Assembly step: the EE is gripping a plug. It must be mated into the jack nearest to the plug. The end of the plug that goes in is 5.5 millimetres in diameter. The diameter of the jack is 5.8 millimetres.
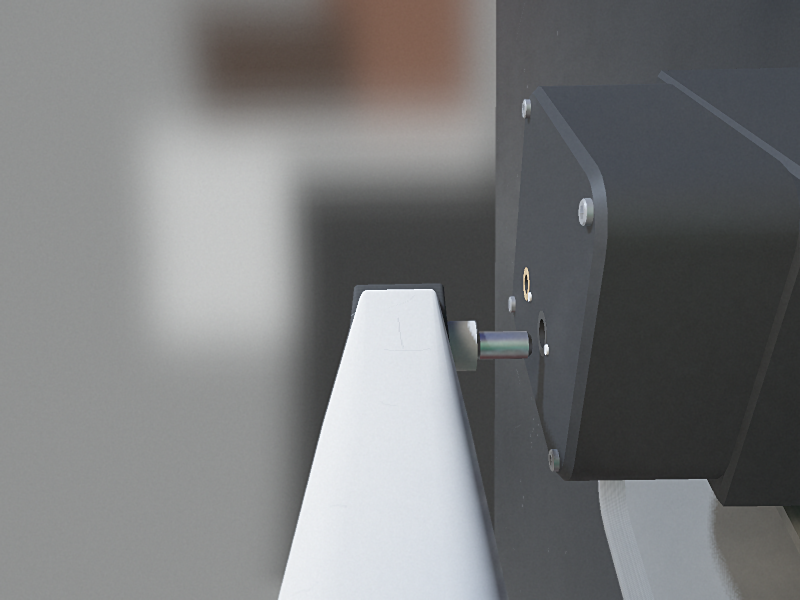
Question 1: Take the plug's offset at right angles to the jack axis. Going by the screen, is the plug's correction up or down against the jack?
The correction is up on the screen.
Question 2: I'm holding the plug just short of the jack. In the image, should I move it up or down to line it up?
up
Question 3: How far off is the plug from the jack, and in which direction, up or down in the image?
2.2 mm down
